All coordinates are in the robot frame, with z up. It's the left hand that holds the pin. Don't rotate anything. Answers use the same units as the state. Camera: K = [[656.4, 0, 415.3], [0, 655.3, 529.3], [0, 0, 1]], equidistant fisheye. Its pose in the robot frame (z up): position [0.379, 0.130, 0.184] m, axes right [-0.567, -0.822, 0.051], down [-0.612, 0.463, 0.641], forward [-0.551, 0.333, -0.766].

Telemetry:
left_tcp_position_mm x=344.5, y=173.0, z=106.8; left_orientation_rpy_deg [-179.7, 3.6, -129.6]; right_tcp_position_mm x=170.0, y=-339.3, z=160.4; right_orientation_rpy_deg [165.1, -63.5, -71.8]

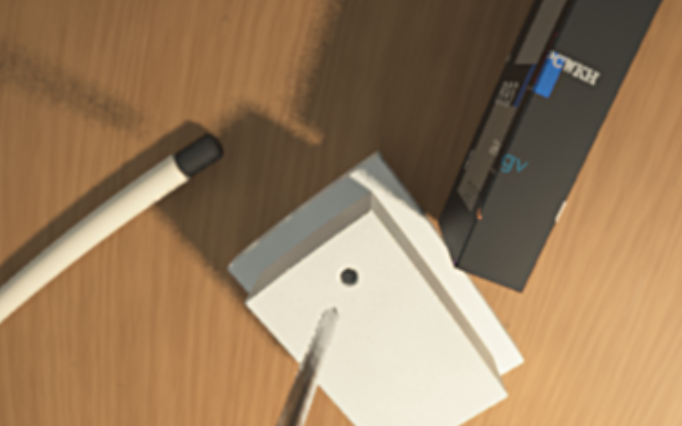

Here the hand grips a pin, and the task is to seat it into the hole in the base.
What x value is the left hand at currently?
344.5 mm
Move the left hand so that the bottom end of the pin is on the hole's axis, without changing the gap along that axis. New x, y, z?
x=344.0, y=170.5, z=106.8
